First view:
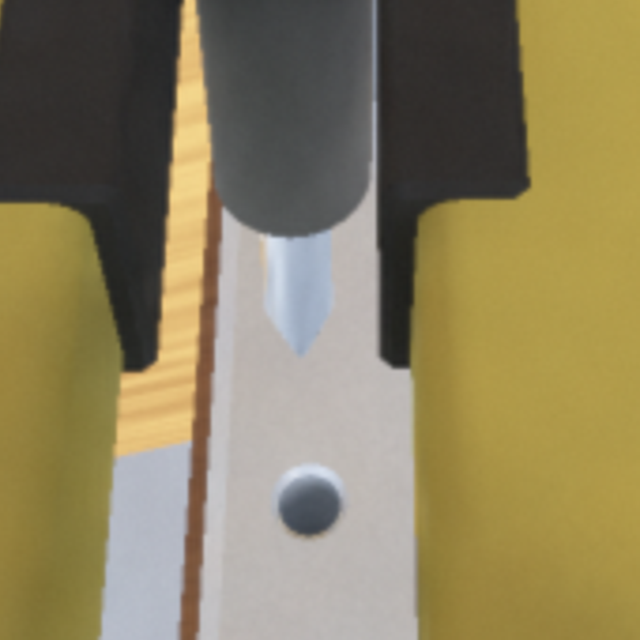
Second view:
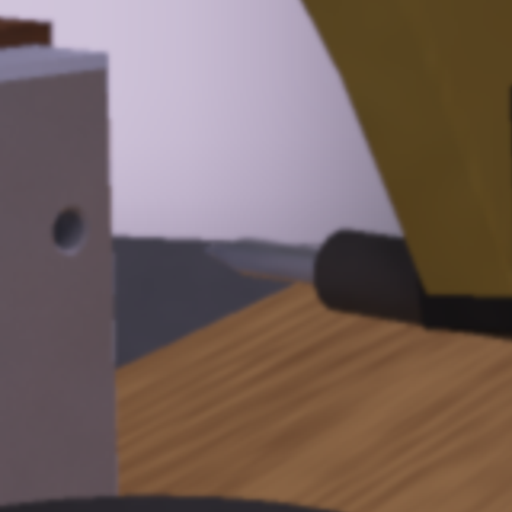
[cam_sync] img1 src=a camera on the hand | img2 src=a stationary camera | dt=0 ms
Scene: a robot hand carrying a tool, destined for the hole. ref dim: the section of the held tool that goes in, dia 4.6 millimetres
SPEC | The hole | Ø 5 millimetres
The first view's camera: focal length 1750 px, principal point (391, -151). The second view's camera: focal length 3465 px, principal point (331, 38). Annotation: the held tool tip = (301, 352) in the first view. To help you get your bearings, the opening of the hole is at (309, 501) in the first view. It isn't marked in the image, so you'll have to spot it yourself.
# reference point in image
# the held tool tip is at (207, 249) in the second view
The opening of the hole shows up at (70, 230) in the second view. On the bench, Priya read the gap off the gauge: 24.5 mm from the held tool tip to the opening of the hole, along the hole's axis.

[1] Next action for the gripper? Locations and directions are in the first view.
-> It's lined up and straight, so push it straight in.
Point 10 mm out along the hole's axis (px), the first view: (306, 444)
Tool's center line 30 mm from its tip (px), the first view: (289, 95)
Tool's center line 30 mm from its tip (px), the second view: (390, 277)
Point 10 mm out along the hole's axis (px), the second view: (125, 238)
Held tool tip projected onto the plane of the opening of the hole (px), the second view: (71, 229)
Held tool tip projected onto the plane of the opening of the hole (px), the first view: (308, 503)
